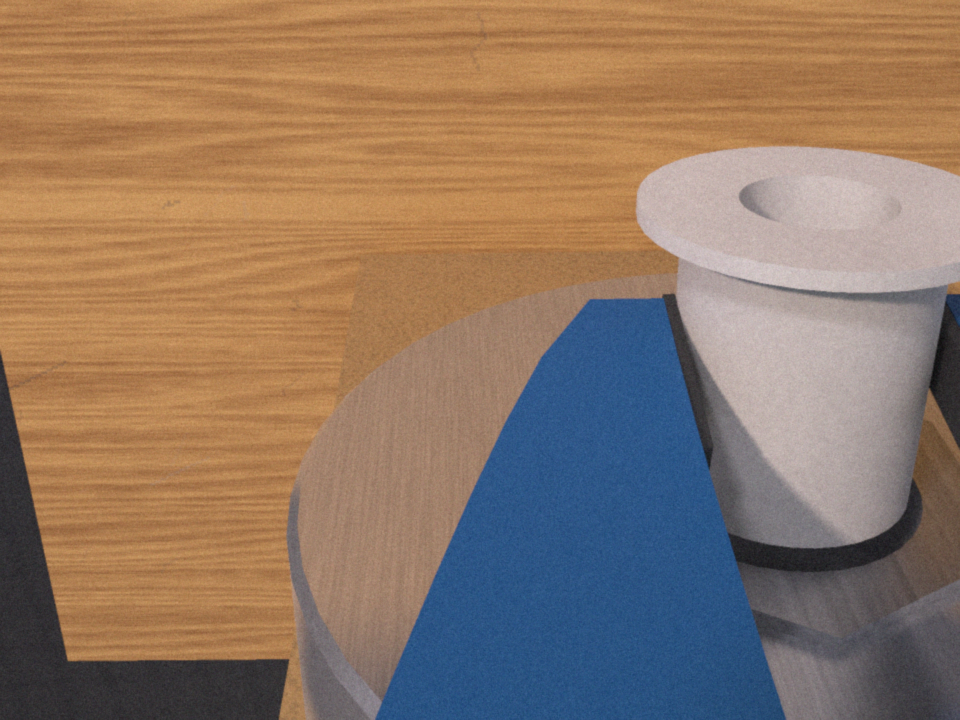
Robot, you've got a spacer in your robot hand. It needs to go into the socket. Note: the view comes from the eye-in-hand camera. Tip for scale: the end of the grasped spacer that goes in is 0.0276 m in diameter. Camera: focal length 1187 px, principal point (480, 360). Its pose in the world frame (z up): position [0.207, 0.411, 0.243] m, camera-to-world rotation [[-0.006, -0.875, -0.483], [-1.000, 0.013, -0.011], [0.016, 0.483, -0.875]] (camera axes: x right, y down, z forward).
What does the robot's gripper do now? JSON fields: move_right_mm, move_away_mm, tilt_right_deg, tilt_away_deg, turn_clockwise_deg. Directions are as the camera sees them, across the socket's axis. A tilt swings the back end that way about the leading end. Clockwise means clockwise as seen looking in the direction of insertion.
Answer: {"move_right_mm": -0.5, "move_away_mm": 0.9, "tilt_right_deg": 1, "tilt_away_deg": -1, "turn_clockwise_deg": 0}

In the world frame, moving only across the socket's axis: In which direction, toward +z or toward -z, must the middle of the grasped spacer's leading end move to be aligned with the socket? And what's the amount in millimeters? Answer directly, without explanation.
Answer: 1.0 mm -z

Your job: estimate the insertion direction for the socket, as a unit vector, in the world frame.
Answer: [-1.00, 0.00, 0.00]

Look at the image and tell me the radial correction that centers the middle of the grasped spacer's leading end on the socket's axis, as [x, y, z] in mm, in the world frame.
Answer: [0.0, 0.3, -1.0]
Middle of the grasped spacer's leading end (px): (783, 476)
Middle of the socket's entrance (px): (777, 483)
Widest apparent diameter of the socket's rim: 286 px
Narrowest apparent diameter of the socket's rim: 155 px
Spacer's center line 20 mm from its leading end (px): (803, 321)
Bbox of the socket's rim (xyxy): [638, 412, 922, 571]
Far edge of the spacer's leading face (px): (791, 419)
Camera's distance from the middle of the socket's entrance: 14.5 cm
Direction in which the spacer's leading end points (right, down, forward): [0.01, 0.89, 0.46]
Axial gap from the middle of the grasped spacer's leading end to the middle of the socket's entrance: 1.7 mm
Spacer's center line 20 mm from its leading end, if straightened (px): (805, 323)
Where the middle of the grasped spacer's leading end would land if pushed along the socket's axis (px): (781, 488)
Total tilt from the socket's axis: 1.5 degrees
